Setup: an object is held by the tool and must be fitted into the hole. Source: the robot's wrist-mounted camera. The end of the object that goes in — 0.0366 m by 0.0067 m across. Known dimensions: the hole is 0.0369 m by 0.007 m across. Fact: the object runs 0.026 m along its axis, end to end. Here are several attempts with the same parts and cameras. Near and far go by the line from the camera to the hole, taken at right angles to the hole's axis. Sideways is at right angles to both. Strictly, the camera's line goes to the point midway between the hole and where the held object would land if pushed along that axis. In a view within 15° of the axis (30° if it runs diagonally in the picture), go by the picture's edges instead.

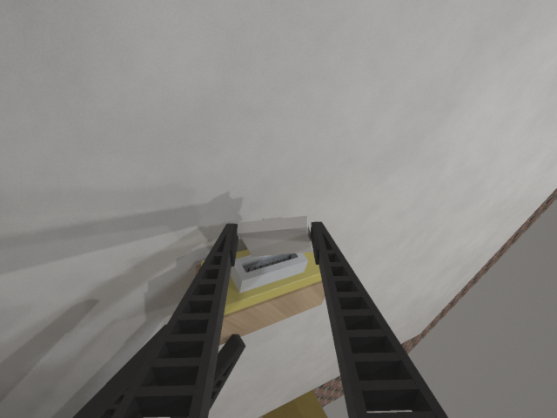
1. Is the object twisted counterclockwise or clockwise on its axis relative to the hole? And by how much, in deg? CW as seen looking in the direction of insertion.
Clockwise, 33°
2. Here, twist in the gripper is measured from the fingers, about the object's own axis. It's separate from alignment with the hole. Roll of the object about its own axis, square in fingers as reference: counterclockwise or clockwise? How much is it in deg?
Clockwise, 4°
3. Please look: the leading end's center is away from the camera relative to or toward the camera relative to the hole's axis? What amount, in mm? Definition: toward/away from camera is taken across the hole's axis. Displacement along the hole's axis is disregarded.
Toward, 1.2 mm
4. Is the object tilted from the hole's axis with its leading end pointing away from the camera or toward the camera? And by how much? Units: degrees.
Away, 19°
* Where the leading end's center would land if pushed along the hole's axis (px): (278, 264)
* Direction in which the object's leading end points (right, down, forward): [0.24, 0.60, 0.77]
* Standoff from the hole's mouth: 12.8 mm

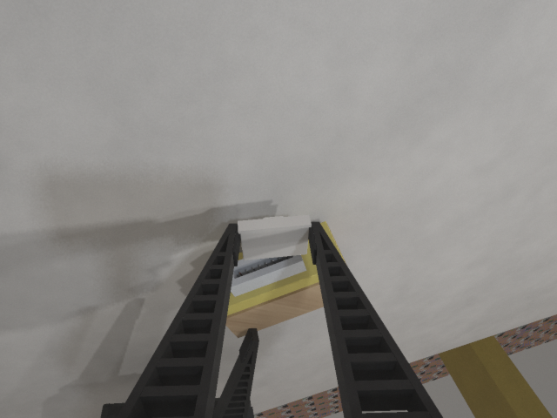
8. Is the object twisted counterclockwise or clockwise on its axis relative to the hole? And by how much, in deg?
Clockwise, 8°
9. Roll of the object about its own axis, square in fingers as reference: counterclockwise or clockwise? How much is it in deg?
Counterclockwise, 5°
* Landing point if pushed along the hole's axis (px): (277, 257)
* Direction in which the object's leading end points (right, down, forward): [0.00, 0.71, 0.71]
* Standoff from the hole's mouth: 5.3 mm

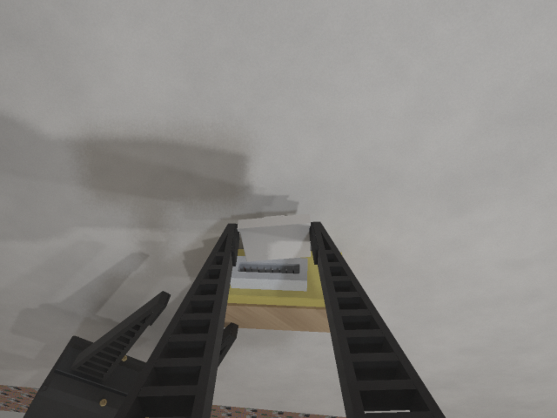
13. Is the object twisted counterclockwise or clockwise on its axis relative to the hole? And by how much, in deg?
Counterclockwise, 5°
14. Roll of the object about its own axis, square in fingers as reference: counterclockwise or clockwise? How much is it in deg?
0°
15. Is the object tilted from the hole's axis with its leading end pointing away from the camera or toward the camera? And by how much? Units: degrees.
Toward, 7°
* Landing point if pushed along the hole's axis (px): (279, 267)
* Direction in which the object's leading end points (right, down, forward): [0.10, 0.78, 0.62]
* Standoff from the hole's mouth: 11.6 mm

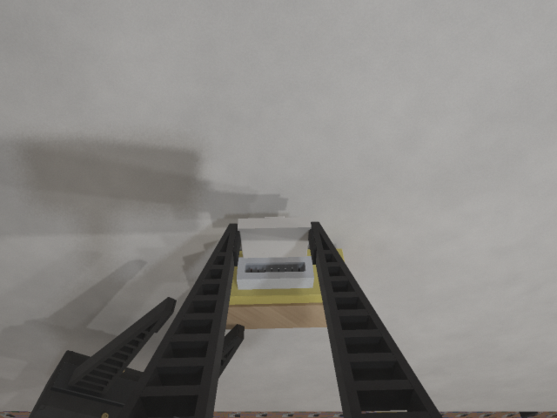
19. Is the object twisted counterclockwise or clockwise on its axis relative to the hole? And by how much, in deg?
0°
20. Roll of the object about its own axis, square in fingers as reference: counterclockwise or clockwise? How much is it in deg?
0°
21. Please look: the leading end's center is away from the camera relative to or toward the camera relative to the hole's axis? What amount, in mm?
0.0 mm
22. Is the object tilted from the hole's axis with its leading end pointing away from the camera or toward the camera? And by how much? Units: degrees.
0°
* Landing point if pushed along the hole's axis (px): (275, 267)
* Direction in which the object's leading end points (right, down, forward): [0.00, 0.71, 0.71]
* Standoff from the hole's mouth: 14.2 mm

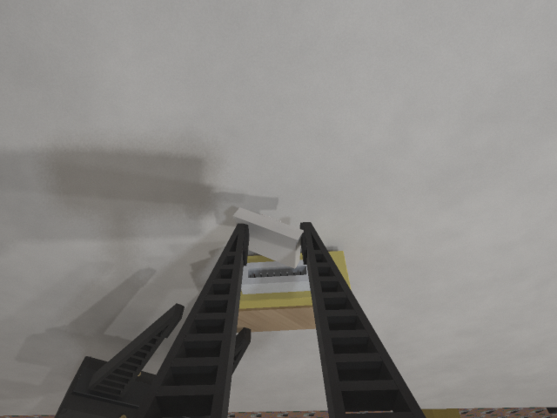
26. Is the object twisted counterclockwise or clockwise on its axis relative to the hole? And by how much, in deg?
Clockwise, 28°
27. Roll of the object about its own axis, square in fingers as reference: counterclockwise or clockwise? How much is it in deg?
Clockwise, 28°
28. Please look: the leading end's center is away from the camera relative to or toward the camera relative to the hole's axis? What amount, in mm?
Toward, 1.6 mm
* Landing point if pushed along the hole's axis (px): (271, 274)
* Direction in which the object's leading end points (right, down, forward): [0.00, 0.71, 0.71]
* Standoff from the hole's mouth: 21.9 mm

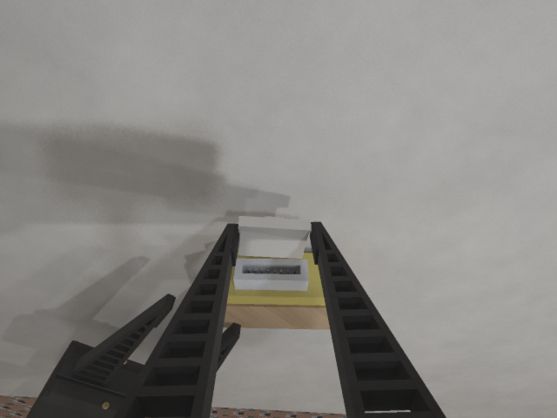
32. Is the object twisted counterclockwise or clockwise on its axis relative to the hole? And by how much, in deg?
Counterclockwise, 3°
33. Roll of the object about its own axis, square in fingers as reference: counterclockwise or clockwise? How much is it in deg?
0°
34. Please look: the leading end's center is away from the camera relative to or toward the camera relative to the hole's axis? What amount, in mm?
Toward, 2.5 mm
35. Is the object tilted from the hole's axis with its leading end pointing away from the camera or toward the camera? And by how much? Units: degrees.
Away, 1°
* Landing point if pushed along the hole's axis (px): (271, 272)
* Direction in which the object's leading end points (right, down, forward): [-0.12, 0.69, 0.71]
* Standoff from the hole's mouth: 20.3 mm

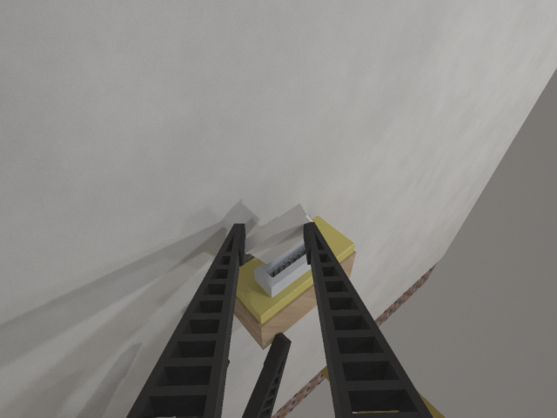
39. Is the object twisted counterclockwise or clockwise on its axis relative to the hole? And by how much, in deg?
Clockwise, 18°
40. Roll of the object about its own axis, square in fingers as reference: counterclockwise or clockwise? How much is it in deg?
Counterclockwise, 25°
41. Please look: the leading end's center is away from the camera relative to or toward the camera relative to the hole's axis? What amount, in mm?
Away, 1.7 mm
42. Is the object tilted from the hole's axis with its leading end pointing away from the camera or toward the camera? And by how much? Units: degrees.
Away, 21°
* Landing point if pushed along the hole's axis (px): (289, 255)
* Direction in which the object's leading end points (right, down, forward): [0.38, 0.40, 0.84]
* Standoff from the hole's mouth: 11.0 mm

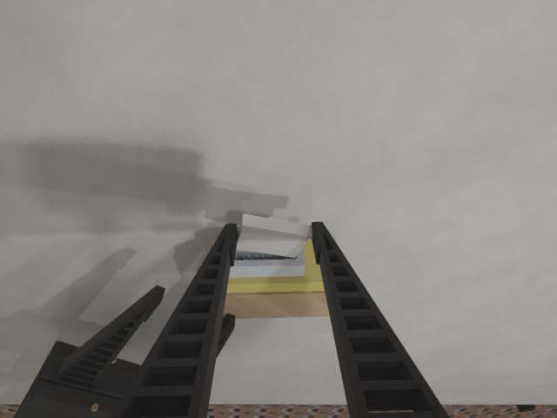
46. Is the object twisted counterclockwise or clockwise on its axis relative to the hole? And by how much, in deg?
0°
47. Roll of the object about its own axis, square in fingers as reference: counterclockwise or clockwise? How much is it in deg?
Clockwise, 1°
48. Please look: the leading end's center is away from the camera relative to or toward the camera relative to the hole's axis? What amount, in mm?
Away, 0.1 mm
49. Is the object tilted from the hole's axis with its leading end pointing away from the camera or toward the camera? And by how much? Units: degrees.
Away, 10°
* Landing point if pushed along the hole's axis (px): (265, 254)
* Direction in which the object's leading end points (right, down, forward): [-0.30, 0.56, 0.77]
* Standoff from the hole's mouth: 5.9 mm
